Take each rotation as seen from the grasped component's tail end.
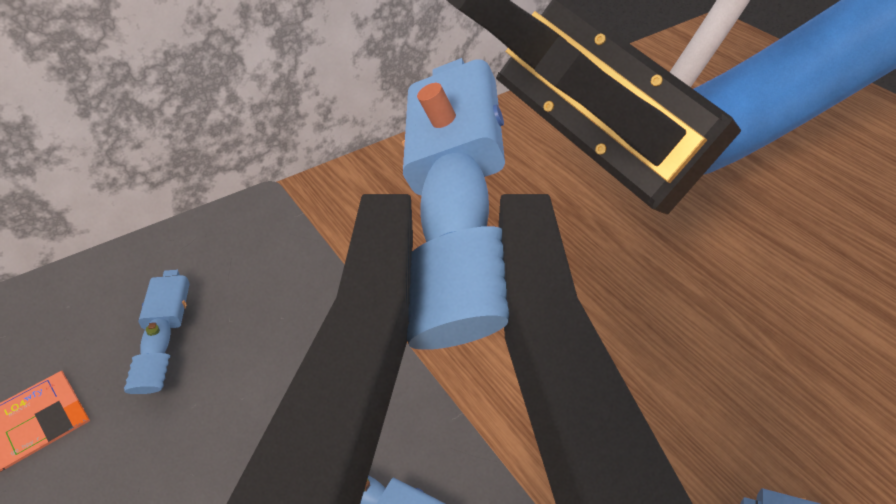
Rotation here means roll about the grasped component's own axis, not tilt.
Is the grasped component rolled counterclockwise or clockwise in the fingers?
Counterclockwise
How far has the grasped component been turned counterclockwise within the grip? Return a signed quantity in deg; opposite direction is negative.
+23
